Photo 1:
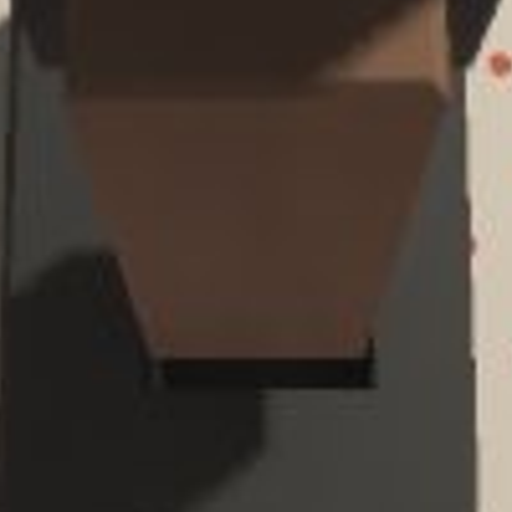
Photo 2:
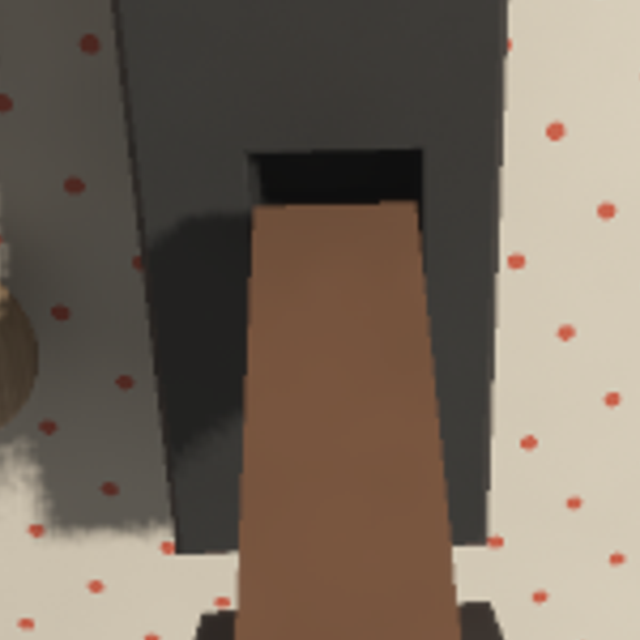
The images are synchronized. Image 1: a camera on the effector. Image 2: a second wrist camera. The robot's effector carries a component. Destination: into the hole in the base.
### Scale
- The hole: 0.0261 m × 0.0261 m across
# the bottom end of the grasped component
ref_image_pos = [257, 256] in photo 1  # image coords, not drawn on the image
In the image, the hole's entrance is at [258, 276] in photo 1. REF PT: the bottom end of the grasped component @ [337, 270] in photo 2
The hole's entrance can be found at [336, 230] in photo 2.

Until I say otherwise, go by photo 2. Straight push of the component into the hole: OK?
Yes. It's lined up and straight, so push it straight in.
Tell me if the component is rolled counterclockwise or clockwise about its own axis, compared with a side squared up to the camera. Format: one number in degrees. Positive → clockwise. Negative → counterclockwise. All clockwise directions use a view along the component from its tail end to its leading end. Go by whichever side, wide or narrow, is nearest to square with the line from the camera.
0
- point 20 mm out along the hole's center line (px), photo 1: [258, 241]
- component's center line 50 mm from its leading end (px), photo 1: [256, 144]
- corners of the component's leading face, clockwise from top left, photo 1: [163, 164], [351, 164], [353, 351], [160, 351]
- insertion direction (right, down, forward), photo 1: [0.00, 0.30, 0.96]
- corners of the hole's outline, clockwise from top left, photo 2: [245, 154], [422, 151], [421, 300], [256, 304]
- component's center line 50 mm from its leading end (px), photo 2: [343, 483]
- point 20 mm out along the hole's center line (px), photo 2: [339, 301]
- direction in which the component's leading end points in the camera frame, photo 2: [-0.06, -0.64, 0.77]
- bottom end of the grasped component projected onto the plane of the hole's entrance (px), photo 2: [335, 230]
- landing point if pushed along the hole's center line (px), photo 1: [257, 276]
